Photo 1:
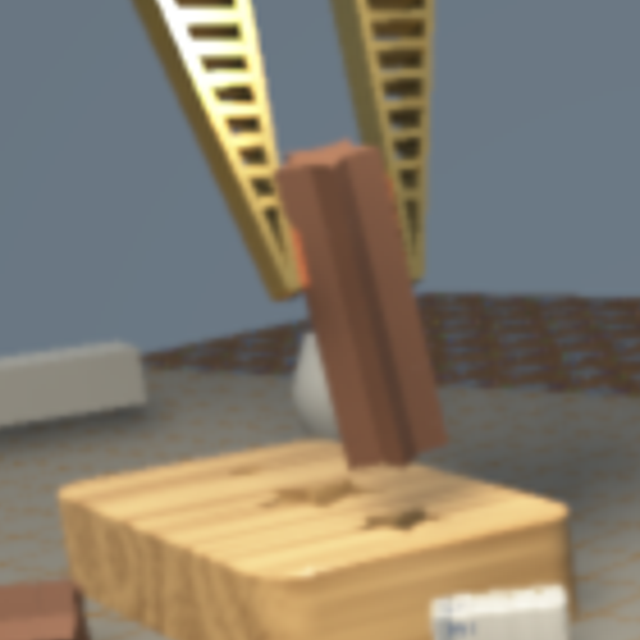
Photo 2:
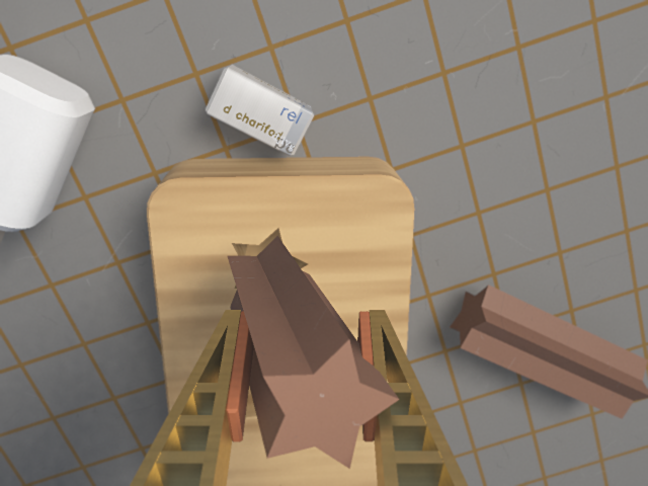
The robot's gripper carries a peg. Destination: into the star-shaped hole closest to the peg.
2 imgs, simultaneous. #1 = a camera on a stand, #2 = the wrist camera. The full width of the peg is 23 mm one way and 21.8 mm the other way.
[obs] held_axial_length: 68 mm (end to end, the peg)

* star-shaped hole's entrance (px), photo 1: (399, 520)
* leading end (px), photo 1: (396, 452)
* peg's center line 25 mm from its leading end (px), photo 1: (370, 347)
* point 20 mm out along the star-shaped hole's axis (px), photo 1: (389, 434)
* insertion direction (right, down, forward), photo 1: [0.08, 0.97, 0.24]
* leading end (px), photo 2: (265, 278)
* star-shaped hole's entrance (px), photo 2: (266, 265)
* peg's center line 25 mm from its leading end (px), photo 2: (281, 311)
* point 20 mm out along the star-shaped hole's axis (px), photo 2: (264, 294)
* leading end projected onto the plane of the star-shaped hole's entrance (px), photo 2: (267, 255)
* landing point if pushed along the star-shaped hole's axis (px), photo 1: (404, 522)
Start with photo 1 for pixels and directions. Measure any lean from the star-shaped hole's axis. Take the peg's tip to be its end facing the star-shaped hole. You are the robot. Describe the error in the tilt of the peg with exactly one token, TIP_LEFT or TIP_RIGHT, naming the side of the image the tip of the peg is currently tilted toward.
TIP_RIGHT
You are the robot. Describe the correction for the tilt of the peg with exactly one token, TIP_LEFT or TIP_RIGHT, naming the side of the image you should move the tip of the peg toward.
TIP_LEFT
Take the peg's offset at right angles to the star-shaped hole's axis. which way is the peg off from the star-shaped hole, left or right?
right
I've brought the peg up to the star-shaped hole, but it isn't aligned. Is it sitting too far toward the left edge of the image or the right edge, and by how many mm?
The right edge, 1 mm
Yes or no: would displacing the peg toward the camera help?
No
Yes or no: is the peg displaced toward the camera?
Yes
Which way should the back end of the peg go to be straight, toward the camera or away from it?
Away from the camera, by 9°.
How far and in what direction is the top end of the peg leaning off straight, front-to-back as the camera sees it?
9° toward the camera
